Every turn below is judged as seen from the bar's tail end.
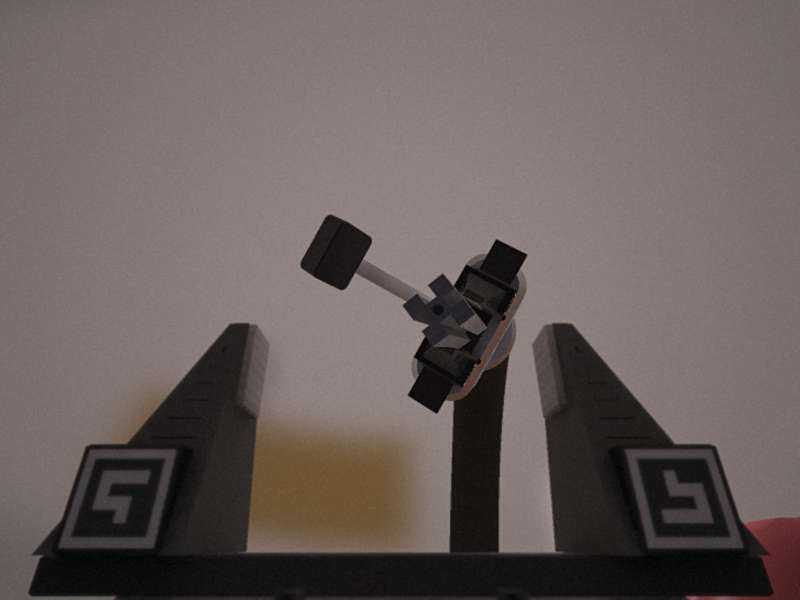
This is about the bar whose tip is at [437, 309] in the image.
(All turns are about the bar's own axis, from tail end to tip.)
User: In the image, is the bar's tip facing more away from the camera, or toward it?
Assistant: toward
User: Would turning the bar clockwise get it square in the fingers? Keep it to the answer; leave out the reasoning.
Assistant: yes
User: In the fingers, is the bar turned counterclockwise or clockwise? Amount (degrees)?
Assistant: 23° counterclockwise
